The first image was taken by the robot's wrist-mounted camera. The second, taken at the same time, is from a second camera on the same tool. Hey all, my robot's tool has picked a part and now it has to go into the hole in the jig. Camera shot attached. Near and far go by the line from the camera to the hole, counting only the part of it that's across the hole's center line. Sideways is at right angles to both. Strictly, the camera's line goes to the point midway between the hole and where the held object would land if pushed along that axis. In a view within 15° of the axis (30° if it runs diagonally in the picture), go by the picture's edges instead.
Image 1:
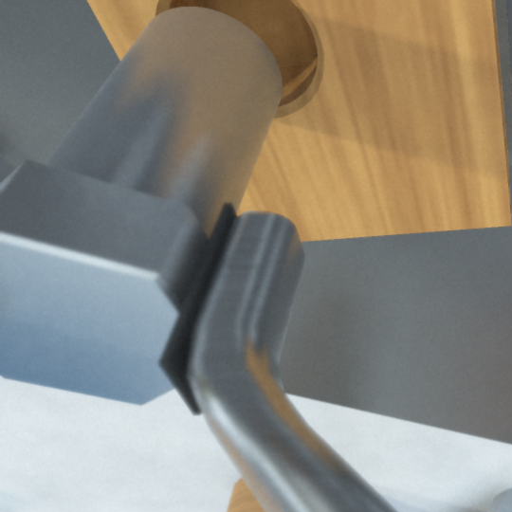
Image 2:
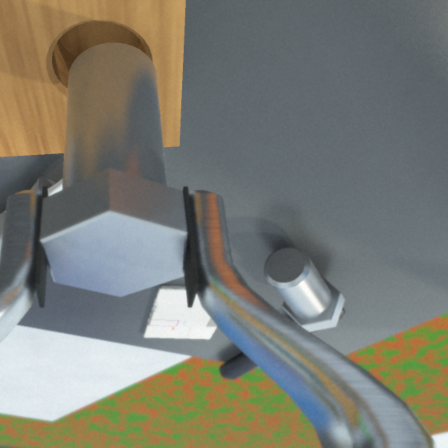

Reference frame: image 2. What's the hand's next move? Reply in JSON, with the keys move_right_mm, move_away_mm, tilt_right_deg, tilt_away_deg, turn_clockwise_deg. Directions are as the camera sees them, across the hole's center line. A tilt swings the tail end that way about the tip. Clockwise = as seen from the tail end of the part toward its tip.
{"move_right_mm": -3.4, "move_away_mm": 0.8, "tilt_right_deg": 0, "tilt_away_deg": 2, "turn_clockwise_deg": 0}
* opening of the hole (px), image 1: (241, 49)
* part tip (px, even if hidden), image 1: (216, 66)
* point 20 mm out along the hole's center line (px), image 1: (207, 113)
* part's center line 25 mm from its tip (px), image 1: (166, 159)
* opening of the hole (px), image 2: (99, 66)
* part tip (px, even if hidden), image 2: (112, 75)
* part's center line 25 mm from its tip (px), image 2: (113, 147)
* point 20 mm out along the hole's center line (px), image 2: (98, 121)
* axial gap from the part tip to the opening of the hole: 4.4 mm
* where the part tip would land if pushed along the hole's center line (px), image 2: (112, 63)
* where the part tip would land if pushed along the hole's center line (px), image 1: (223, 53)
